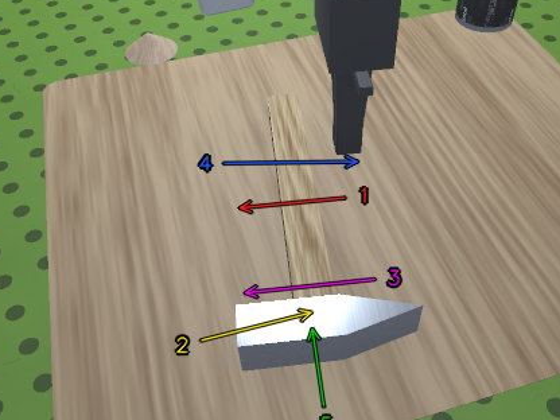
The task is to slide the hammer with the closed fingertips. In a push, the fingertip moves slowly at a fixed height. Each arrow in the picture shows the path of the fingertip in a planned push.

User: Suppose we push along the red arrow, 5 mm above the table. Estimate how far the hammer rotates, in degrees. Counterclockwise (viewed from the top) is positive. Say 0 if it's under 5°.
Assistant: 33

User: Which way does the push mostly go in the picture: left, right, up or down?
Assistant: left

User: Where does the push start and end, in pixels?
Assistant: From (344, 197) to (240, 207)
